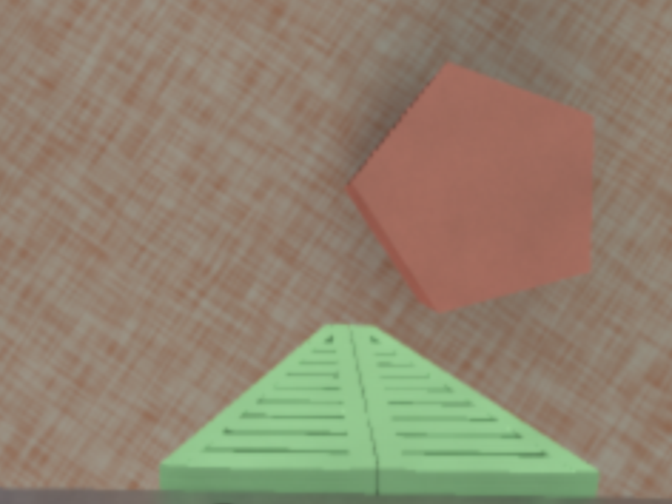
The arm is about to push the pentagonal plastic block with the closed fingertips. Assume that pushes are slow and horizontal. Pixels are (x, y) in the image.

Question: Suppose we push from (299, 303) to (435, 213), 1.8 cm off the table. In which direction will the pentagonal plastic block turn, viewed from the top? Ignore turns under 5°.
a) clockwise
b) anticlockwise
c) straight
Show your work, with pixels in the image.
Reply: In the image, it goes mostly right.
The center of mass is at (470, 191).
The push's line passes through the center of mass.
Pushing right, through the center of mass, slides it with almost no turn.
Answer: c
